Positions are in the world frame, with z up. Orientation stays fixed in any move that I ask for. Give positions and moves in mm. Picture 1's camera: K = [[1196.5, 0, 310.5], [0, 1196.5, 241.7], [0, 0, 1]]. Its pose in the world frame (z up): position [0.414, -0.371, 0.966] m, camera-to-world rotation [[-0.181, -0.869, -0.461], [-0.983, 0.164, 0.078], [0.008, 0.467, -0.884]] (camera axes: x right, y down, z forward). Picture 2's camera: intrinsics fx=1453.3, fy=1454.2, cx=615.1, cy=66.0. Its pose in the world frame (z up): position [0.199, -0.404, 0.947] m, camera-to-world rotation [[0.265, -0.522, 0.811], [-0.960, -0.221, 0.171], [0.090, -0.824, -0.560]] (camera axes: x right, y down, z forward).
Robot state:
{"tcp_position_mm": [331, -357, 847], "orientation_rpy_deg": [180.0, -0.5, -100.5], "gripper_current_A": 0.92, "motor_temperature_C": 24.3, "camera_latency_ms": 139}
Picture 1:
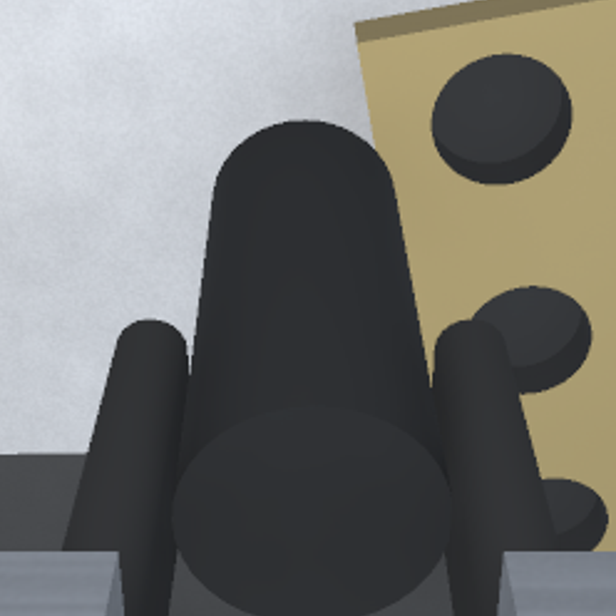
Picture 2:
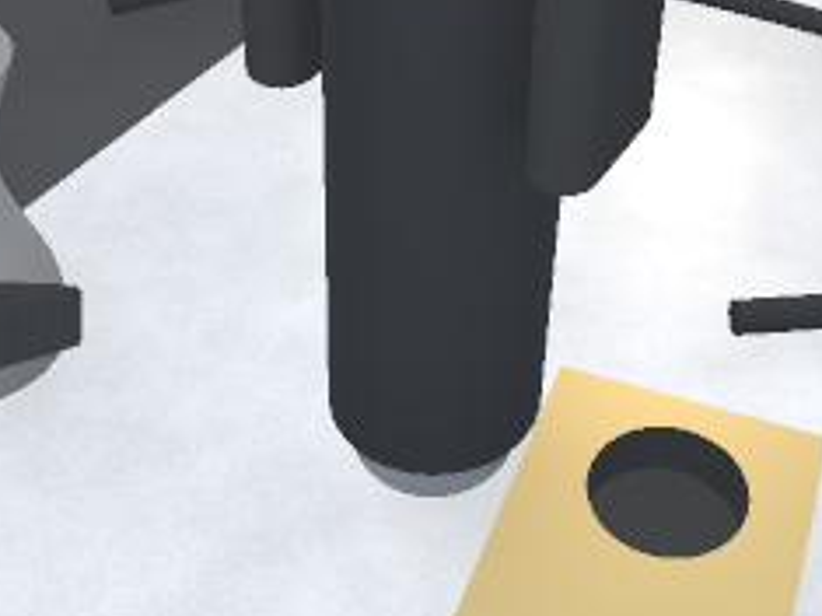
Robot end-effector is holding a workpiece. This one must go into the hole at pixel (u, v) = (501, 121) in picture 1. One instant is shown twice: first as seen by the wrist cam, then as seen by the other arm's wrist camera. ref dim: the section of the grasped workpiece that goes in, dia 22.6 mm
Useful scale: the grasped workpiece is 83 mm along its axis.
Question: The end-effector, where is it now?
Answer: [331, -357, 847]
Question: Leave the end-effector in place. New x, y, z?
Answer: [331, -357, 847]
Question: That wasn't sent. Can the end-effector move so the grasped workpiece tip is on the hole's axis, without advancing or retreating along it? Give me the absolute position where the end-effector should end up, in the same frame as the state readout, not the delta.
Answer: [335, -391, 847]
